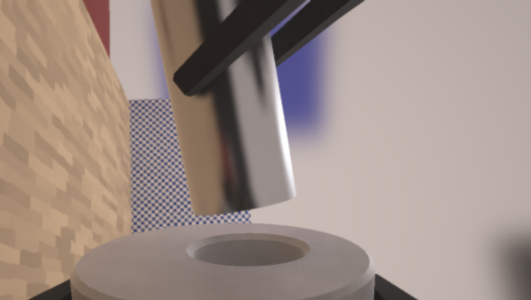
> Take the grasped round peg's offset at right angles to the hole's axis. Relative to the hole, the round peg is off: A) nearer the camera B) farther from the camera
A
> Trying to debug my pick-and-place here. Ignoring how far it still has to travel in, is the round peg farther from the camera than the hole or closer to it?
Closer
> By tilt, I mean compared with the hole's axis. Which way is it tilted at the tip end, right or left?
right
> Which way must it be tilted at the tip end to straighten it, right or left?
left
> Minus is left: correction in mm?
1.2 mm
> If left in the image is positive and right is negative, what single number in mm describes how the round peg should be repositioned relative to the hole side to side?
-1.2 mm
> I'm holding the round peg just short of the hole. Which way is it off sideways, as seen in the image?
Left.
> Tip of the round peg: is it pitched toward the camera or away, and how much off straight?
Toward, 2.1°
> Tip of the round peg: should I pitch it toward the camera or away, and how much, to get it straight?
Away, 2.1°
